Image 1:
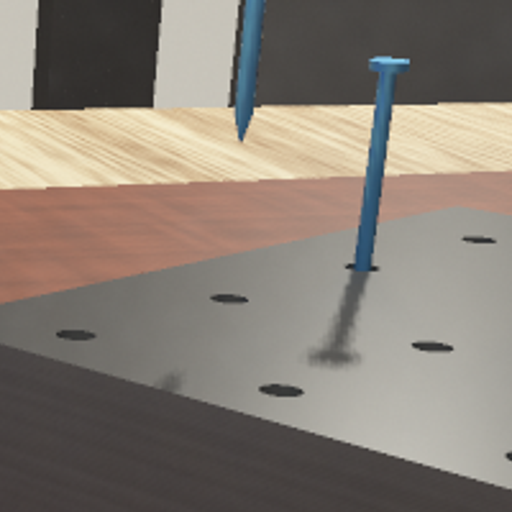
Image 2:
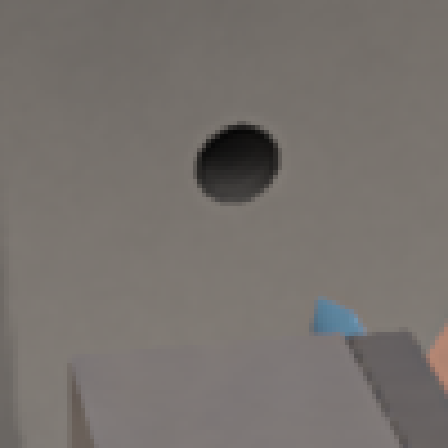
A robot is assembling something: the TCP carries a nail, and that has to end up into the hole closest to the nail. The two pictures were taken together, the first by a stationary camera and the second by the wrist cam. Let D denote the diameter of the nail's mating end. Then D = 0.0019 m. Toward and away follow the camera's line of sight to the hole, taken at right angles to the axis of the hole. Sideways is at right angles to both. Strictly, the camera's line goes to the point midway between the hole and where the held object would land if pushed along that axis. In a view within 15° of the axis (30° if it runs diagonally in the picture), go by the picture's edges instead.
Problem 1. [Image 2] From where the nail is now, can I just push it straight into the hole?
Yes. It's lined up and straight, so slide it straight in.
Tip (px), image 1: (240, 142)
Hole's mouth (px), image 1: (229, 298)
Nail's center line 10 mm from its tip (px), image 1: (251, 41)
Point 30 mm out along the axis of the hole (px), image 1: (261, 1)
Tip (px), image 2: (320, 300)
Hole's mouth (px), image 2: (237, 164)
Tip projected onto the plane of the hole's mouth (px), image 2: (249, 164)
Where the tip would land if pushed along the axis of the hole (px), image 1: (224, 298)
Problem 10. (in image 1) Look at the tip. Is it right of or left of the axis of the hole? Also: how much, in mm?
Left, 0.5 mm
